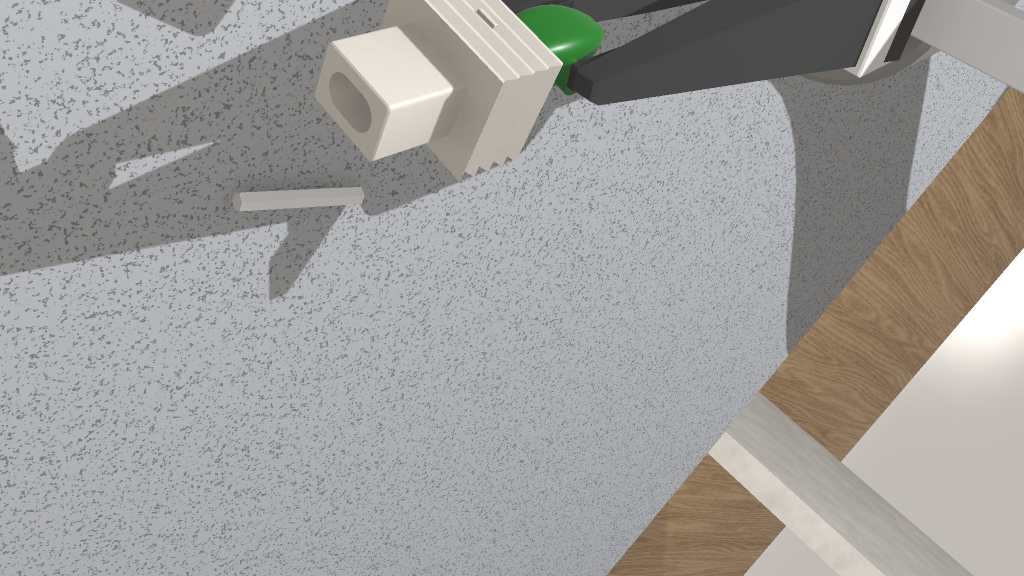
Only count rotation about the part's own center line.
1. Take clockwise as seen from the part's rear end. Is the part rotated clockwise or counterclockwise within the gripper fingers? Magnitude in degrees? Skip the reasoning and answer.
13.0 degrees counterclockwise
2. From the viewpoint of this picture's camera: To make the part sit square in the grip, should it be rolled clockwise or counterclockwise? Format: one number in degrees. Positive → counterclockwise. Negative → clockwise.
13.0
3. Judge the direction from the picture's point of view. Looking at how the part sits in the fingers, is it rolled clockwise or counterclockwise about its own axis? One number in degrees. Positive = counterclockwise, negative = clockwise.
-13.0
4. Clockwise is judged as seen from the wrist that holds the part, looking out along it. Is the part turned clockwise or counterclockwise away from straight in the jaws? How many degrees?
13.0 degrees counterclockwise
